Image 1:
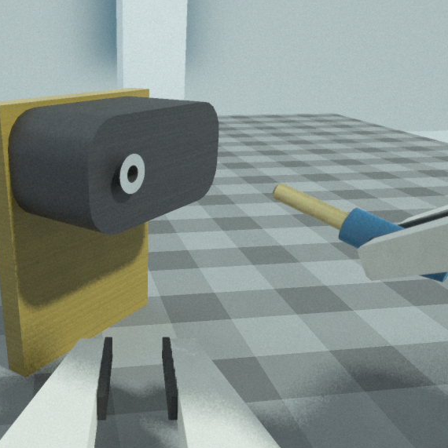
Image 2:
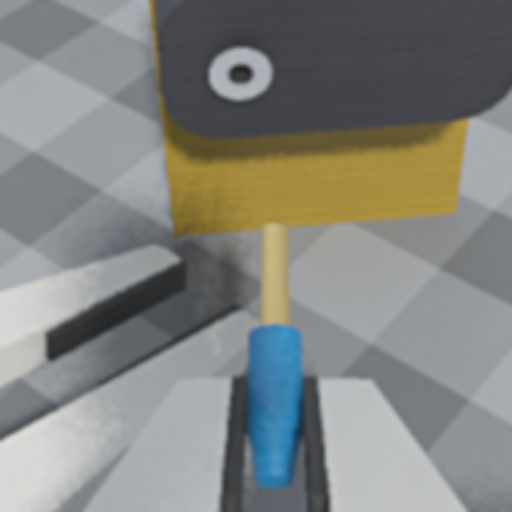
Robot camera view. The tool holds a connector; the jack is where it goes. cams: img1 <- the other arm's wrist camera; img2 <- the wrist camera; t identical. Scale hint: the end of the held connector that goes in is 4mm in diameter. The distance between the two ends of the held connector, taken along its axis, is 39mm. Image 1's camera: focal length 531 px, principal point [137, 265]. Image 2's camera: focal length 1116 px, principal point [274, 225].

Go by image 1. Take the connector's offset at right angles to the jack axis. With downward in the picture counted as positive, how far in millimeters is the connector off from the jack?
-2 mm

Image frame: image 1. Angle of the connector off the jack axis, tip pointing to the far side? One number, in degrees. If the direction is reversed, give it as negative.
+2.3

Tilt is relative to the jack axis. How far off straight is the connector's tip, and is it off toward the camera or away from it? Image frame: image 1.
2.3°, away from the camera

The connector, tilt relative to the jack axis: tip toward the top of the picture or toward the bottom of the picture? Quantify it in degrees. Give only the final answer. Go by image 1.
up, 14.0°

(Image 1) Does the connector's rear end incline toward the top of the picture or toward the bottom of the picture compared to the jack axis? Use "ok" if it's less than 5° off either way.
down

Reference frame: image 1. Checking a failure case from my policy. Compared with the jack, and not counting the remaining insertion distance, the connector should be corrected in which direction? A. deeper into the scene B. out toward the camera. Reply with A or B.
B

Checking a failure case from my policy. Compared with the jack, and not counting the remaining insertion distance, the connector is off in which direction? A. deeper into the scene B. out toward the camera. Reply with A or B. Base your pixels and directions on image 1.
A

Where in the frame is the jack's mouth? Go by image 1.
[132, 173]

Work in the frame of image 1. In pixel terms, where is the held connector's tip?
[276, 190]

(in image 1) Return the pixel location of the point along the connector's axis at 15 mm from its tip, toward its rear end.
[335, 217]

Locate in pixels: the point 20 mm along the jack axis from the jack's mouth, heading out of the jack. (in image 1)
[195, 185]

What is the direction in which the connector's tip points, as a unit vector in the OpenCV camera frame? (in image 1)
[-0.70, -0.47, 0.54]

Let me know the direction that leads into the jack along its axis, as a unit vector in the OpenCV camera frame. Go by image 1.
[-0.79, -0.24, 0.56]

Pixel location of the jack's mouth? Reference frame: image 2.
[240, 74]

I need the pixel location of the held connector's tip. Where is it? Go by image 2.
[274, 227]

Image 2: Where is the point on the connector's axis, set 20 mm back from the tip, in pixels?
[274, 349]

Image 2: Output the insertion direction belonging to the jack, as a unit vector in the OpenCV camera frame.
[-0.11, -0.69, 0.71]

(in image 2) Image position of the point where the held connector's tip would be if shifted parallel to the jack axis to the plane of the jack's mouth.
[250, 65]

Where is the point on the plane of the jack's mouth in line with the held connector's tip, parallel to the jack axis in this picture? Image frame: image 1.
[136, 166]

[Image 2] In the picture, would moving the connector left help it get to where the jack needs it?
Yes
